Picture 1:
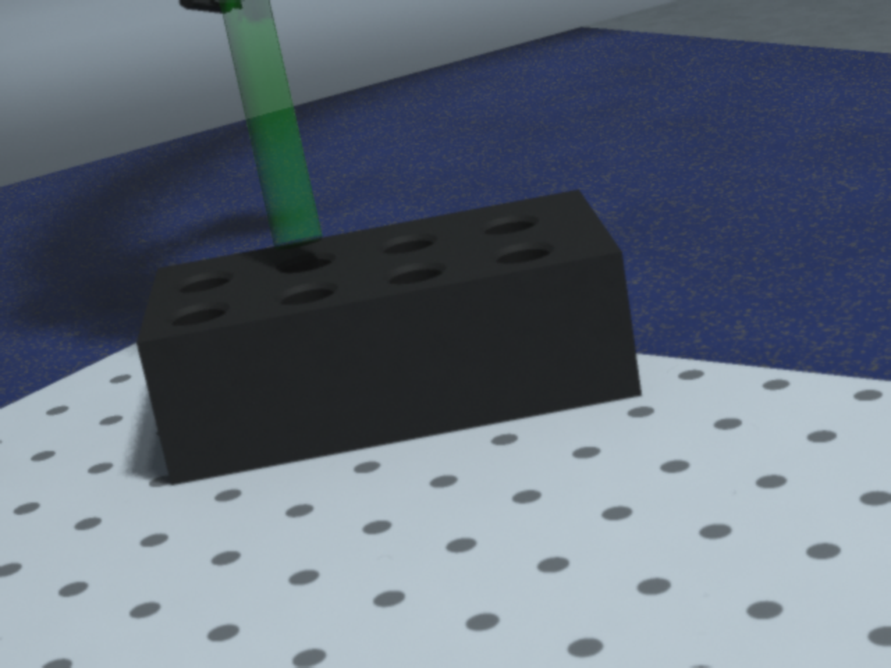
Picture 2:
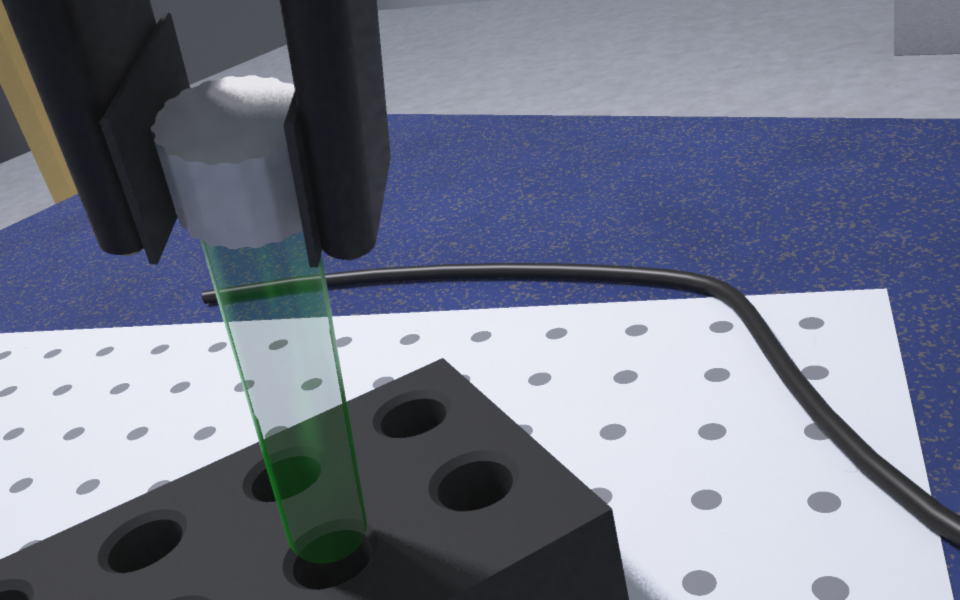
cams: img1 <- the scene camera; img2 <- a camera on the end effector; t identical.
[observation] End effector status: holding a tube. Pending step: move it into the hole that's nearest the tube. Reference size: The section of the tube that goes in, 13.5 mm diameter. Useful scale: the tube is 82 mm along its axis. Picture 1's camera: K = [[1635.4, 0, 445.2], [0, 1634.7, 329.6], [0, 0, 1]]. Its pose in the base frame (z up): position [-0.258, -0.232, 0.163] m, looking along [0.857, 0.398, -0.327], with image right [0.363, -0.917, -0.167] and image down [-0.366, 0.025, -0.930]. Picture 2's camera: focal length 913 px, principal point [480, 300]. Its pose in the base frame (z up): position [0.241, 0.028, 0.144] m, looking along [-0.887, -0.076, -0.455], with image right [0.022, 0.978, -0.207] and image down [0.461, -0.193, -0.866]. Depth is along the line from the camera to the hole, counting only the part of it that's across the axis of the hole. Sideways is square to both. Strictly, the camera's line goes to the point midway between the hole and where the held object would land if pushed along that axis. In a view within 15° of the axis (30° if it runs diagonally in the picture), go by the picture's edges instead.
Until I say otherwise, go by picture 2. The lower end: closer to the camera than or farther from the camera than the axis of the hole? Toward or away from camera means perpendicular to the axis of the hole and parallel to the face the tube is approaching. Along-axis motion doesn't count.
closer
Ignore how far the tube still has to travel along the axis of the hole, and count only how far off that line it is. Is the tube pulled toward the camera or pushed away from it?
pulled
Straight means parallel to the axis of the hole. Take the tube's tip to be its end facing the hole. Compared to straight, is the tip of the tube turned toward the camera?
No
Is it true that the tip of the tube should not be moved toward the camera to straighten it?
No
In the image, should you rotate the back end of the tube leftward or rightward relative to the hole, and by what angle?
Leftward, 4°
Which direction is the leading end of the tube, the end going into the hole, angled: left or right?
left
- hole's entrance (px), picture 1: [305, 262]
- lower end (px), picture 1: [299, 244]
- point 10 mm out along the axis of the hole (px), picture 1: [298, 228]
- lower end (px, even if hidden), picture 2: [327, 530]
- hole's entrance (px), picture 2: [330, 552]
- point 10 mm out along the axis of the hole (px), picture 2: [313, 508]
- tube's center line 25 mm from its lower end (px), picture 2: [307, 442]
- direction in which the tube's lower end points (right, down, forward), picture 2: [0.00, 0.71, 0.70]
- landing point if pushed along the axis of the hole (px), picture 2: [336, 552]
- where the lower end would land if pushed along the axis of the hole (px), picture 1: [302, 262]
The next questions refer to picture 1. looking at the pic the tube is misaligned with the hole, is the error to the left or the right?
to the left
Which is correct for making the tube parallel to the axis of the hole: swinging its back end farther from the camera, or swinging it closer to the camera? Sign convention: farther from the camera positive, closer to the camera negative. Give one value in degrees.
-21
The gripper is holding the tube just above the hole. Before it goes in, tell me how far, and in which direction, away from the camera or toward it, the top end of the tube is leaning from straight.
21 degrees, away from the camera
